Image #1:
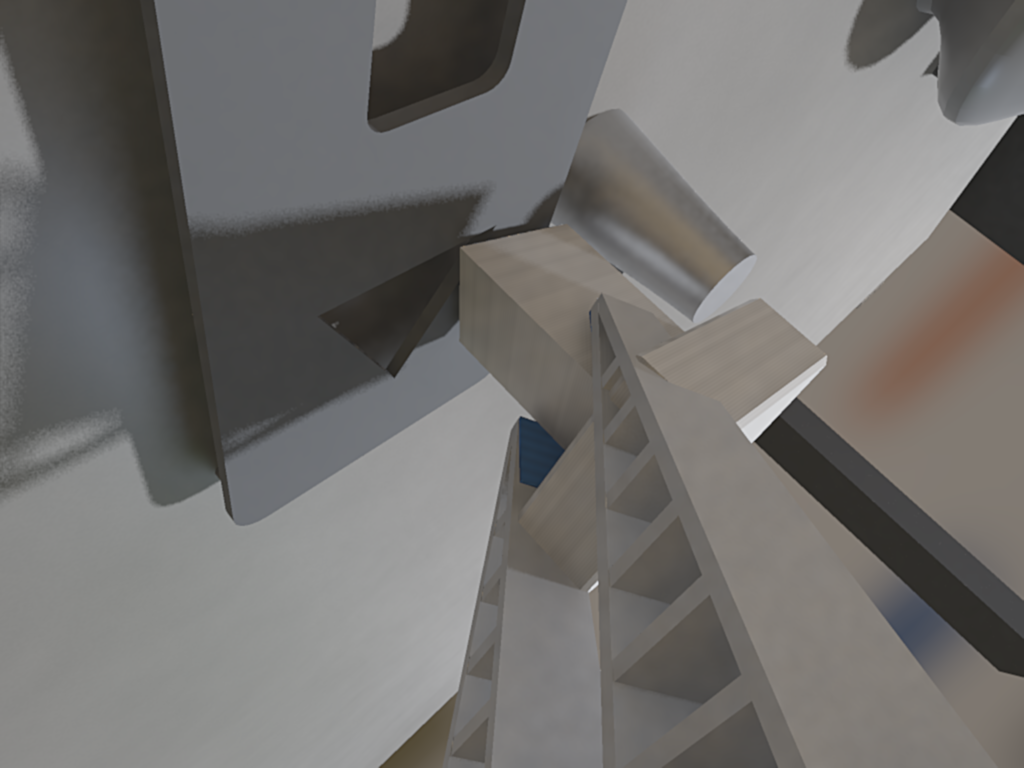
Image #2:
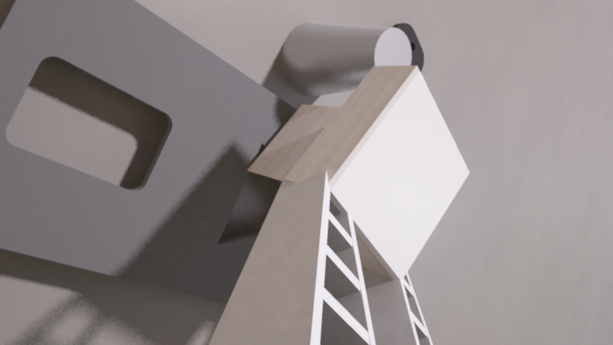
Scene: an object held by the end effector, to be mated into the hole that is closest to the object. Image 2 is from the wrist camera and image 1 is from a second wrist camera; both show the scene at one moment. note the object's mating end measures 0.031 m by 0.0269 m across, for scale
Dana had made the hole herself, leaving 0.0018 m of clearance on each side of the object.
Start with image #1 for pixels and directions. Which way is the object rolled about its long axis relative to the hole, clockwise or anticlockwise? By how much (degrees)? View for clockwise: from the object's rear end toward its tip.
18° clockwise
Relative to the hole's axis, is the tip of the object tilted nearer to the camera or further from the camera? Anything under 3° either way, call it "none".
none
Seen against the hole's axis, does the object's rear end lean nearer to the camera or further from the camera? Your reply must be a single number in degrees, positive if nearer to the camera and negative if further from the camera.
0
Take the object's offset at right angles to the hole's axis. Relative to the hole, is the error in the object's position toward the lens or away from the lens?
Away from the lens
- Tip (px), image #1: x=492, y=268
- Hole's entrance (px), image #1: x=406, y=309
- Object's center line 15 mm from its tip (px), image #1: x=547, y=322
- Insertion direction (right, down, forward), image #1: [-0.66, -0.68, 0.30]
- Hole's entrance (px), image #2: x=263, y=203
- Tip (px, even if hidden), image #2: x=287, y=153
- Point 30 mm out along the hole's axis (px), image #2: x=319, y=225
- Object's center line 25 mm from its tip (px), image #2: x=335, y=164
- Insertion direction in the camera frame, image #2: [-0.63, -0.17, 0.76]
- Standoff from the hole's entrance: 1.3 mm
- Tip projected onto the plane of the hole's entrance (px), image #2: x=285, y=153
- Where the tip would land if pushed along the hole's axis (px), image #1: x=488, y=264
